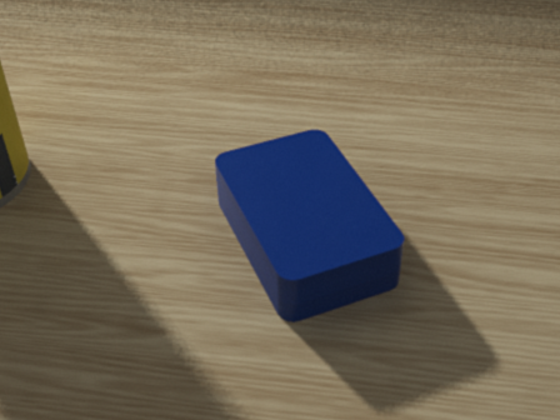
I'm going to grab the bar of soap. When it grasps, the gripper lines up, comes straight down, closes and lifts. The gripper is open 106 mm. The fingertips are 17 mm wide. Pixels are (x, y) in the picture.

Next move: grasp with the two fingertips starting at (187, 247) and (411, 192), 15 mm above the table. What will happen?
It's held firmly, and lifts cleanly.
